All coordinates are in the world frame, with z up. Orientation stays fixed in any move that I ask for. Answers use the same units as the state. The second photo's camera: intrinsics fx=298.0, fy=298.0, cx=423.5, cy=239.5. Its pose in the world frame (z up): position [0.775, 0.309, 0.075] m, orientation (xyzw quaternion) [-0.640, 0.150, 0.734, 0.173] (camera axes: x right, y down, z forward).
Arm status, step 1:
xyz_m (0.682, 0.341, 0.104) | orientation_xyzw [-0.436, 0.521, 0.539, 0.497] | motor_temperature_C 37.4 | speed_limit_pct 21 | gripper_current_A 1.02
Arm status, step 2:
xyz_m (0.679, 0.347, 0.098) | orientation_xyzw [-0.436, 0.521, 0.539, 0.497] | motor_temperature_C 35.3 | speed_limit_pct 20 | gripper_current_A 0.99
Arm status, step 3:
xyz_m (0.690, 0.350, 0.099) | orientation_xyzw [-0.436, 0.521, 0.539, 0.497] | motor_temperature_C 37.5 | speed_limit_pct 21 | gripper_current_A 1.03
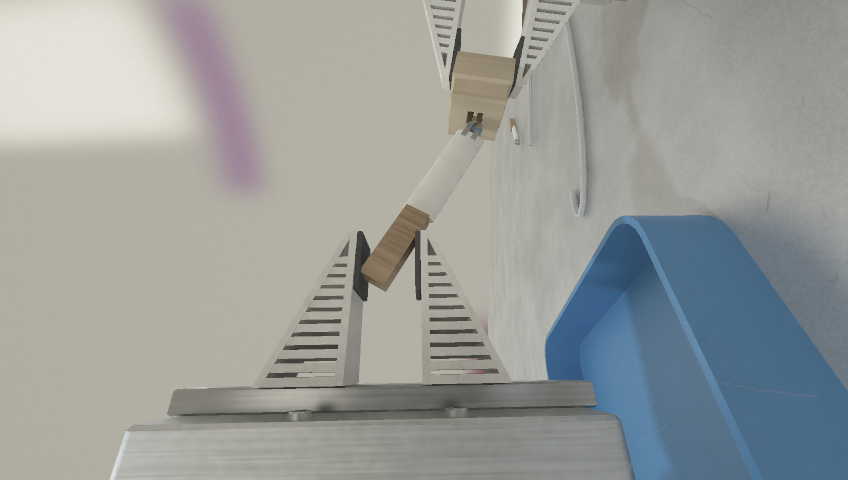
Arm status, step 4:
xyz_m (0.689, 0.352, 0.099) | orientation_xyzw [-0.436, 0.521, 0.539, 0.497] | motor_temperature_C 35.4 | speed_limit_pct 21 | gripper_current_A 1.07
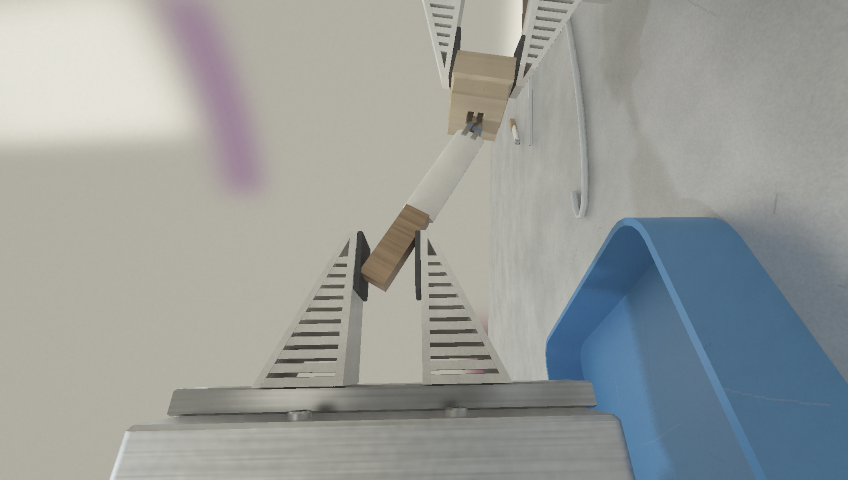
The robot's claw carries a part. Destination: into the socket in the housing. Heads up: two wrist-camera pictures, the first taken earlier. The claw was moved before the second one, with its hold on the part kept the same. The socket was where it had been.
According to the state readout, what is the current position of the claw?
(0.689, 0.352, 0.099)
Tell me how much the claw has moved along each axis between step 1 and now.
(0.007, 0.011, -0.005)
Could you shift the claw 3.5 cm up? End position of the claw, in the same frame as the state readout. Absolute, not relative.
(0.689, 0.352, 0.134)
